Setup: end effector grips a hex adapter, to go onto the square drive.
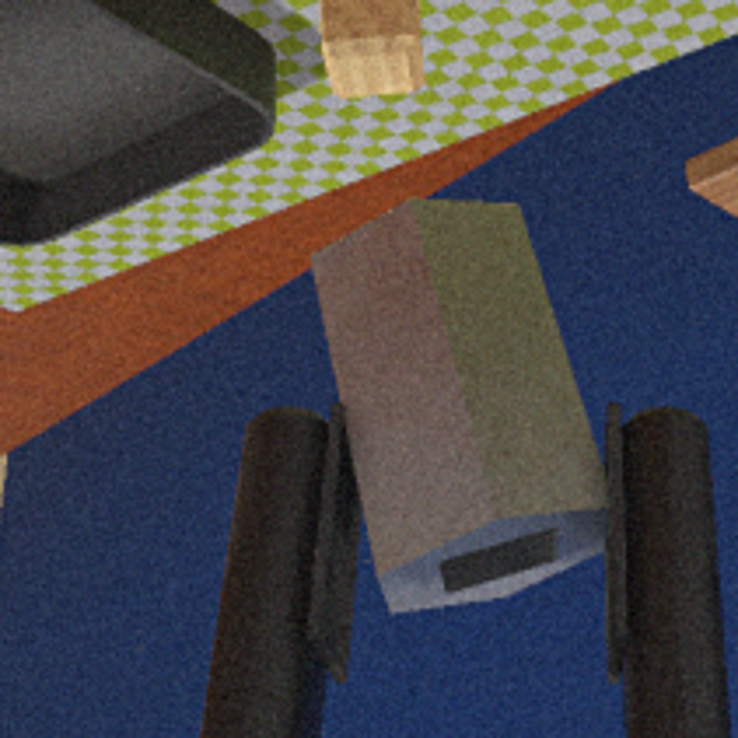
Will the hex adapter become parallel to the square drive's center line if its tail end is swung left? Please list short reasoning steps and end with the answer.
Leading end at (420, 256)
20 mm back along its center line: (472, 453)
If it were straight, that would be at (431, 464)
The difference has a component of 40.5 px right
At about 11.59 px/mm, that's 40.5 / 11.59 = 3.5 mm
Its tail end leans asin(3.5 / 20) = 10° that way, so its leading end points left
So: yes

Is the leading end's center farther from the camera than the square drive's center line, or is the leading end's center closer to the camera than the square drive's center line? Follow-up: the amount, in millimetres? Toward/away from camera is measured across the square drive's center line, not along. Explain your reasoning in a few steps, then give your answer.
Leading end at (420, 256), square drive at (374, 75)
Gap along the axis ≈ 18.8 mm
Pushed straight on, it lands at (410, 91)
Its miss has a component of 17.4 px farther from the camera
Scale that way ≈ 5.48 px/mm
Offset = 17.4 / 5.48 = 3.2 mm
So: farther, 3.2 mm

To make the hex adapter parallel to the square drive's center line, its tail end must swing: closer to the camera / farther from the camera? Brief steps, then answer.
If it were straight, the hex adapter would be seen about 64° from end-on
It's seen about 61° from end-on
Its tail end leans 64 - 61 = 3° closer to the camera, so its leading end points farther from the camera
So: farther

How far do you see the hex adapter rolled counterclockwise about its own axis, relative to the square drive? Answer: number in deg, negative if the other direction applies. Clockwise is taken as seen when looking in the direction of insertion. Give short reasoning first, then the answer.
Across its leading end, its midline runs from (318, 282) to (518, 231)
Matched to the square drive, that would run from (318, 283) to (518, 231)
So it's rolled about 1° clockwise
So: -1

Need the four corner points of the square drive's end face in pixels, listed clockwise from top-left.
(329, 56), (410, 49), (417, 93), (340, 100)

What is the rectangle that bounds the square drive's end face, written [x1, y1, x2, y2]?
[329, 49, 417, 100]

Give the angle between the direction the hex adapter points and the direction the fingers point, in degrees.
16°

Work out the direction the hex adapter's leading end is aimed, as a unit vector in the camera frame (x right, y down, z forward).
[-0.28, -0.78, 0.55]
